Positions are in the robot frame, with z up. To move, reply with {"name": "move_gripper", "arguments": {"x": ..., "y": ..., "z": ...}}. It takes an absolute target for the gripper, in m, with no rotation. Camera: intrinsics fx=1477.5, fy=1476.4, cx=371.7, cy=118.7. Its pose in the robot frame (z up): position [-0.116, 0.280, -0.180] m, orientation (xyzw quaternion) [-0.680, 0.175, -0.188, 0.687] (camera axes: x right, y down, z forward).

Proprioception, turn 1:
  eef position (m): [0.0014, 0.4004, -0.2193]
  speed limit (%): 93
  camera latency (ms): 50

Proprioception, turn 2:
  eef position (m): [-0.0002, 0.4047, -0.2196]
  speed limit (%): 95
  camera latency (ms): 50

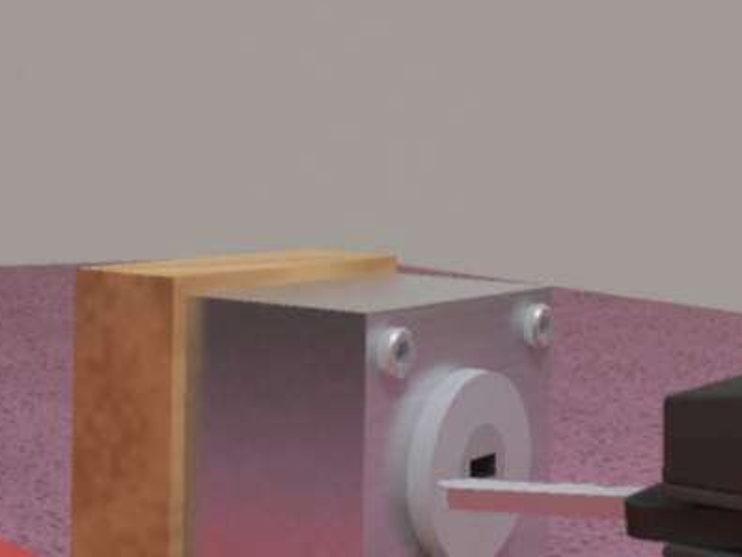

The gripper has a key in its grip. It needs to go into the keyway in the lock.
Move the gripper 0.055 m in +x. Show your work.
Now at [-0.0002, 0.4047, -0.2196]
Move by [0.0550, 0.0000, 0.0000]
x: -0.0002 + 0.0550 = 0.0548
y: 0.4047 + 0.0000 = 0.4047
z: -0.2196 + 0.0000 = -0.2196
Answer: {"name": "move_gripper", "arguments": {"x": 0.0548, "y": 0.4047, "z": -0.2196}}

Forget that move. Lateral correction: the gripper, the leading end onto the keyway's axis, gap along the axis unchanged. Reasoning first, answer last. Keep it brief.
Now at [-0.0002, 0.4047, -0.2196]
Move by [0.0146, 0.0066, -0.0002]
x: -0.0002 + 0.0146 = 0.0144
y: 0.4047 + 0.0066 = 0.4113
z: -0.2196 - 0.0002 = -0.2198
Answer: {"name": "move_gripper", "arguments": {"x": 0.0144, "y": 0.4113, "z": -0.2198}}

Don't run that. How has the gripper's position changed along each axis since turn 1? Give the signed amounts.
[-0.0016, 0.0043, -0.0003]
